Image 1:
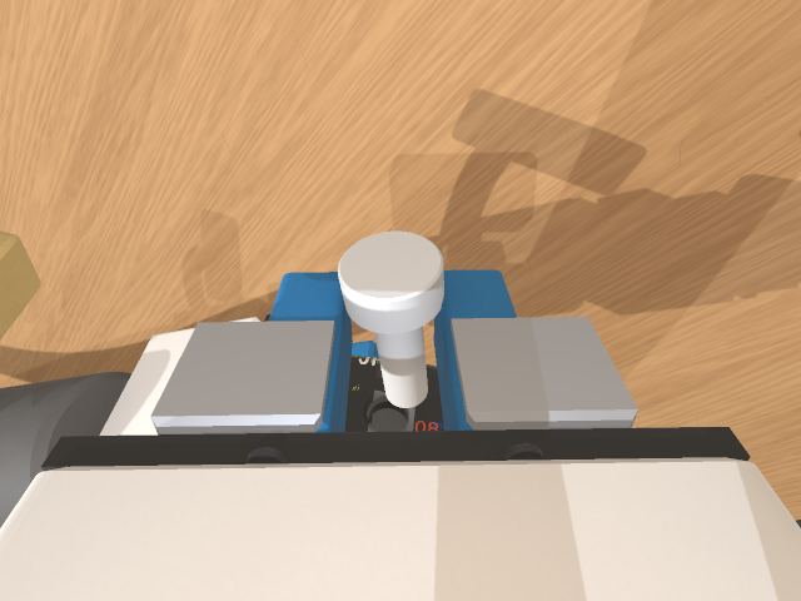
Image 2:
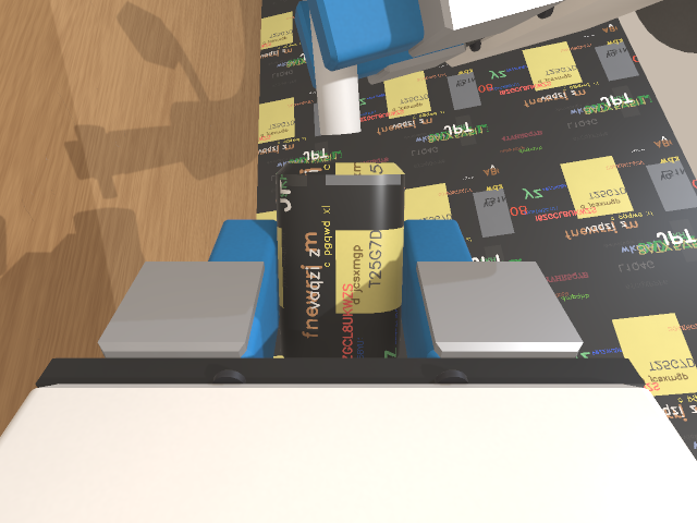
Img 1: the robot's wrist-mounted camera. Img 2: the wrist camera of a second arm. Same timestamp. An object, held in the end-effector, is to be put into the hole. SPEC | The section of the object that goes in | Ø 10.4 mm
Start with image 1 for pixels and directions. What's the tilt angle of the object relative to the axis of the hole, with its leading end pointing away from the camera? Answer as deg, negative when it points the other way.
-5
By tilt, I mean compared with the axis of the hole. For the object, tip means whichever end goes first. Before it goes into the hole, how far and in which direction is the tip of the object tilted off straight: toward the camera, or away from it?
5° toward the camera
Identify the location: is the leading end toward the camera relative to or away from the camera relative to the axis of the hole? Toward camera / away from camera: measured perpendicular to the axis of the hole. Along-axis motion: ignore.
away
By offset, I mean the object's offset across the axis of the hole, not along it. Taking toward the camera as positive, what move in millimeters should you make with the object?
2 mm
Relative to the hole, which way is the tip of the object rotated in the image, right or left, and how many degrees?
Right, 8 degrees
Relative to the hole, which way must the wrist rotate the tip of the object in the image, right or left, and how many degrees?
Left, 8 degrees
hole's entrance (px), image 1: [388, 412]
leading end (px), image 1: [406, 389]
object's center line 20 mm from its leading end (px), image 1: [399, 336]
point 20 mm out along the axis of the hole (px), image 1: [391, 370]
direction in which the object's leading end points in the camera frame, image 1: [0.10, 0.71, 0.70]
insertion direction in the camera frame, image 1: [-0.03, 0.64, 0.77]
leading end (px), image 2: [340, 132]
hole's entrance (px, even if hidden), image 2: [351, 163]
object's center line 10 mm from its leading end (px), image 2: [337, 91]
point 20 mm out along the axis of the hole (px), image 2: [351, 79]
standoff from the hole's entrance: 8 mm
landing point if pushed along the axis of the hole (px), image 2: [340, 164]
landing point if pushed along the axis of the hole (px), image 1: [404, 404]
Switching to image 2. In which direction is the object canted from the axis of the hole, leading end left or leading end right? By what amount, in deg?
right, 4 degrees
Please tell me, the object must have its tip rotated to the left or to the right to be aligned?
To the left.
